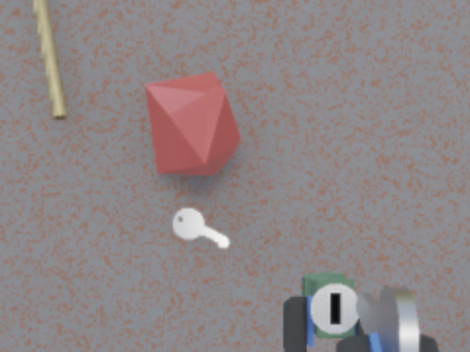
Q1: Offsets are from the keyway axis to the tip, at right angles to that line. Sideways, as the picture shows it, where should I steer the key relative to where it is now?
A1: Further left
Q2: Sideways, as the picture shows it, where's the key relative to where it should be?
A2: Too far right
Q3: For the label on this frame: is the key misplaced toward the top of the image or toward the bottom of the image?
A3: Top
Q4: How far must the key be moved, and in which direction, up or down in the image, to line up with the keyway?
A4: 1.9 mm down
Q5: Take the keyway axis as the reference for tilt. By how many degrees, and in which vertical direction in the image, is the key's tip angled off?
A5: 9° up
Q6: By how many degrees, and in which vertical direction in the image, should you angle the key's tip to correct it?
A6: 9° down
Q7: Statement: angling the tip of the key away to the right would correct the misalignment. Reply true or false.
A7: true
